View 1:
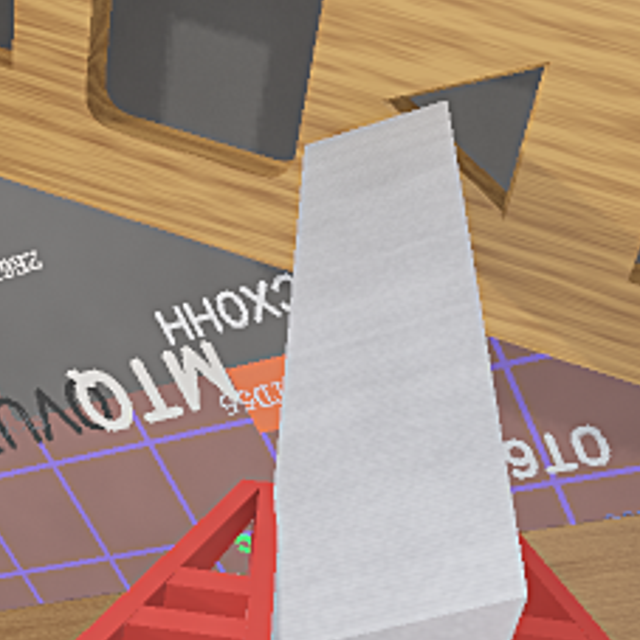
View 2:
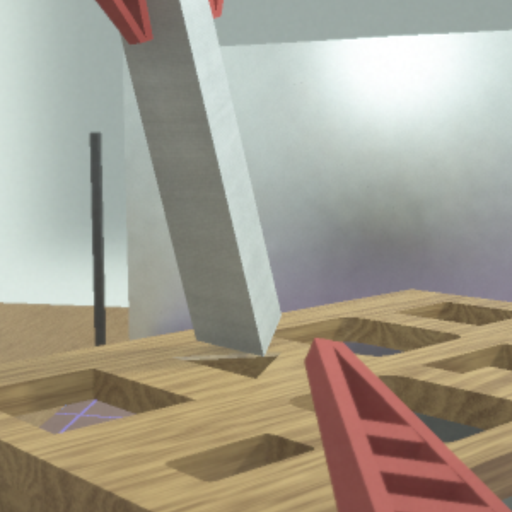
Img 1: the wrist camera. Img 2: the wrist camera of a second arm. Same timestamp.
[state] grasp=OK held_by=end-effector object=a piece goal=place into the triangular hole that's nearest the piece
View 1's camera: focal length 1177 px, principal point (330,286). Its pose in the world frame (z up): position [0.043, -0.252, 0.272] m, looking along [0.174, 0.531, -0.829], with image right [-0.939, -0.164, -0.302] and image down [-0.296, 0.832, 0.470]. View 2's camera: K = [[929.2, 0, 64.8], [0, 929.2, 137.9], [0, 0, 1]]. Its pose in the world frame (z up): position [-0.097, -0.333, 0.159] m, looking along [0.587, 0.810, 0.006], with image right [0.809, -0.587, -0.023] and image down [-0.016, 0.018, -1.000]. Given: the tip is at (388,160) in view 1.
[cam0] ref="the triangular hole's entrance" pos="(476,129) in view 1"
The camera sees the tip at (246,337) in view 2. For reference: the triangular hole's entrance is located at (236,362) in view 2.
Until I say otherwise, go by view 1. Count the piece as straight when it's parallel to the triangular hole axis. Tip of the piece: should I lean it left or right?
Right.
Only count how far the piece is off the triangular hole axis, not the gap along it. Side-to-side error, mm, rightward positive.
-12.8 mm
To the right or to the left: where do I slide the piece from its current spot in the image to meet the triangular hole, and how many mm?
To the right, 12.8 mm
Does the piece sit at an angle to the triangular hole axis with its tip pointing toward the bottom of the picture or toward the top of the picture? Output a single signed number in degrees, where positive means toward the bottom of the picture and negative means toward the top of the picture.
-3
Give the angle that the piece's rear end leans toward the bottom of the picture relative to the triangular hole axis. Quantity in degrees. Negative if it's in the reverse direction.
3
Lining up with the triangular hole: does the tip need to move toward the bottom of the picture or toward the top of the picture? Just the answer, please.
up
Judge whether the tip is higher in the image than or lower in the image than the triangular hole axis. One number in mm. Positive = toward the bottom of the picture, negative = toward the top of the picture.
5.4
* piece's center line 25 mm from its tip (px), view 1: (392,240)
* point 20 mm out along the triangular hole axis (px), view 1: (447,182)
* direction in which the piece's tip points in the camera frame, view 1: [0.02, -0.53, 0.85]
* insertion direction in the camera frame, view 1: [0.30, -0.47, 0.83]
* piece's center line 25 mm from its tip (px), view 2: (224,241)
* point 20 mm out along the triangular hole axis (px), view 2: (234,275)
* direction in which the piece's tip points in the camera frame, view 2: [0.25, 0.95, 0.17]
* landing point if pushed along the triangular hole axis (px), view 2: (247,349)
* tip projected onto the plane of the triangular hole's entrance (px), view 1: (393,152)
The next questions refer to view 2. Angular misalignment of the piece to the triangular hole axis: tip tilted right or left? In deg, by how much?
11° right
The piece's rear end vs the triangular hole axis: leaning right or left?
left
